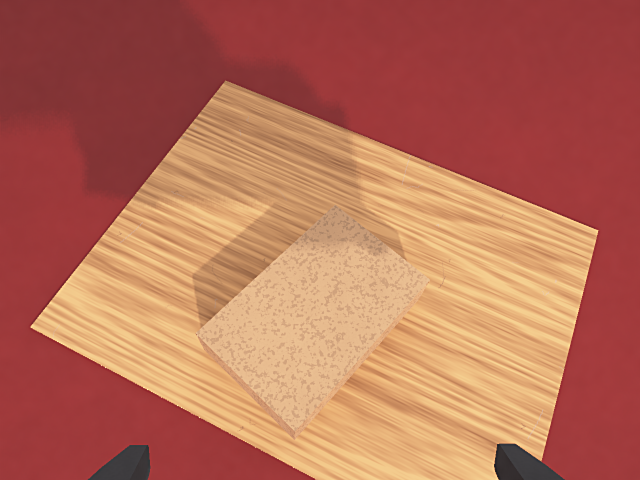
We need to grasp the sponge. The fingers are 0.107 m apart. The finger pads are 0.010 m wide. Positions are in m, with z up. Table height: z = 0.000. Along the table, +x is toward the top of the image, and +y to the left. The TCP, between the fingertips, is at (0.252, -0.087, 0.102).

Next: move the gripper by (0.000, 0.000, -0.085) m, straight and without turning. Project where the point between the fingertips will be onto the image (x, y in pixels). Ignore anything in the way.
(314, 475)

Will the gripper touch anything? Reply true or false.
false

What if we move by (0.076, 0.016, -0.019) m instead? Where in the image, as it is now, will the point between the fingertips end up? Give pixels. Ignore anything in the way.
(282, 261)

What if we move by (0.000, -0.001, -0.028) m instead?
(322, 464)
